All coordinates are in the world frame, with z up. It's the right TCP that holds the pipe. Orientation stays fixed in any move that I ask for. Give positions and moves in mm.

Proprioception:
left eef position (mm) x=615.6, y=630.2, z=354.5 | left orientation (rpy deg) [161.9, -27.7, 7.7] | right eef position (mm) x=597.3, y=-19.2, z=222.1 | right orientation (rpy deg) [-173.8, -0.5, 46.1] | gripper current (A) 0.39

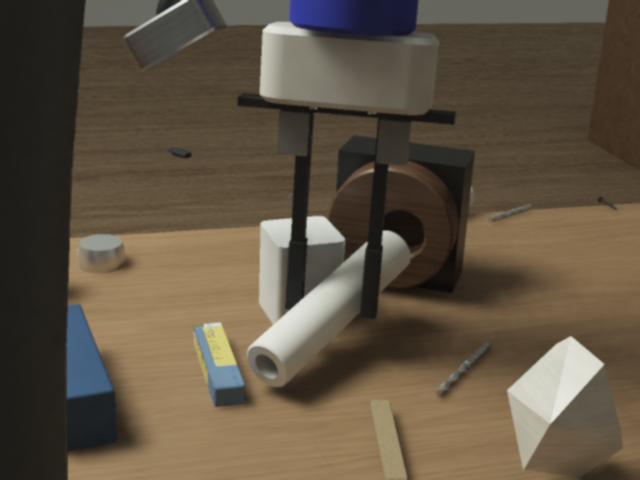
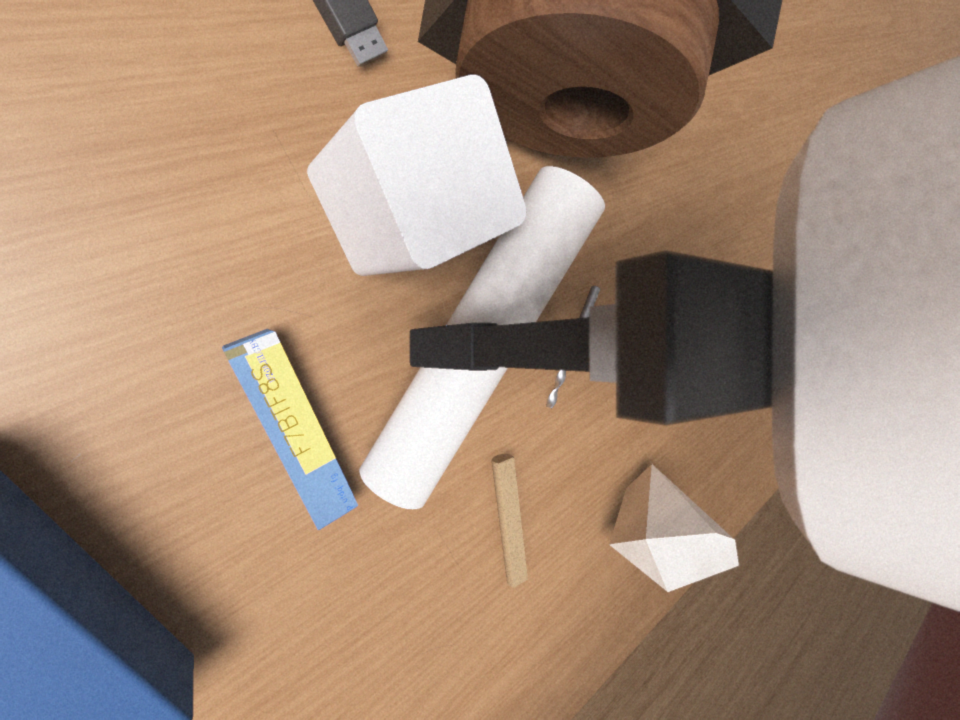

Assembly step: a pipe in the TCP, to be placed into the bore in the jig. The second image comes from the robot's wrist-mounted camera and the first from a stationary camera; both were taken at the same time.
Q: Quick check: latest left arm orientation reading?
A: [161.9, -27.7, 7.7]

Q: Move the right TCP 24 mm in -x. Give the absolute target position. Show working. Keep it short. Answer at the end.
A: Now at x=597.3, y=-19.2, z=222.1
Move by x=-24.0, y=0.0, z=0.0
x: 597.3 - 24.0 = 573.3
y: -19.2 + 0.0 = -19.2
z: 222.1 + 0.0 = 222.1
Answer: x=573.3, y=-19.2, z=222.1
